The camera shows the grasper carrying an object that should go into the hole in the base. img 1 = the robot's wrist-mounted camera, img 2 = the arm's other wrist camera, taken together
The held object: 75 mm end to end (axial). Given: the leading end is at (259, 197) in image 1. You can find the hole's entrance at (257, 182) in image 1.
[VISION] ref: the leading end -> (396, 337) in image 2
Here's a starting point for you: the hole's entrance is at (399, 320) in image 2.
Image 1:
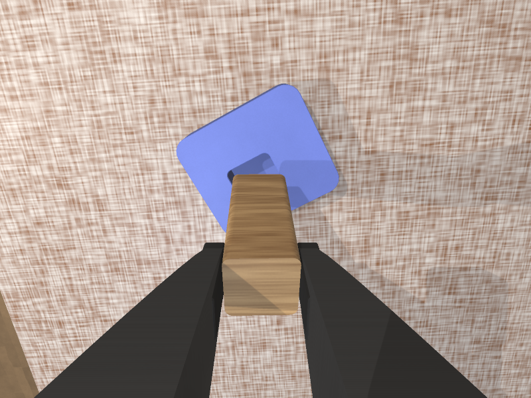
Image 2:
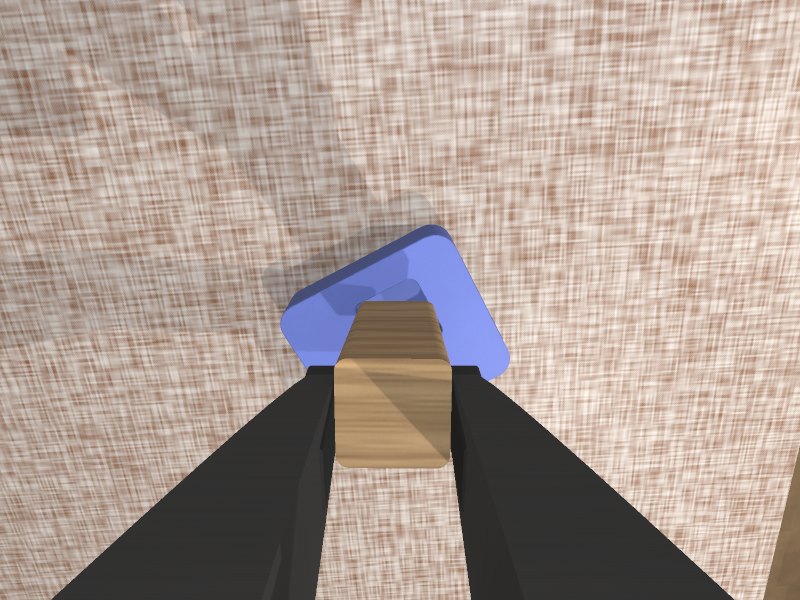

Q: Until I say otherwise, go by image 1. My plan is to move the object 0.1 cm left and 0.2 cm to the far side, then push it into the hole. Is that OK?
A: No. That move goes the wrong way. Tilt the object's back end 9° to the near side, pivoting on its leading end. Twist it 28° counterclockwise, as seen from its back end. Move the object 0.1 cm left and 0.2 cm to the near side. Then slide it straight in.
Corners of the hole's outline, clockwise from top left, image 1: (225, 173), (267, 151), (288, 191), (248, 211)
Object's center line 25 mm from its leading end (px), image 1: (259, 220)
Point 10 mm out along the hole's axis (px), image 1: (257, 187)
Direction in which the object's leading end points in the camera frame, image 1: [-0.03, -0.48, 0.88]
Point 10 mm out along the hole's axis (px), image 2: (399, 329)
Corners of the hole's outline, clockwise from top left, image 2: (352, 307), (413, 276), (444, 333), (385, 362)
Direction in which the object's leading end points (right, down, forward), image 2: [0.01, -0.18, 0.98]
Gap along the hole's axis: 2.3 cm
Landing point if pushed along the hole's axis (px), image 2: (396, 316)
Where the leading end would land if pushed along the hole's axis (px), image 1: (259, 185)
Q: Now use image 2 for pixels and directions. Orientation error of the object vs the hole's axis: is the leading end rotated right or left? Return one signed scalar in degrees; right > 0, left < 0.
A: 1
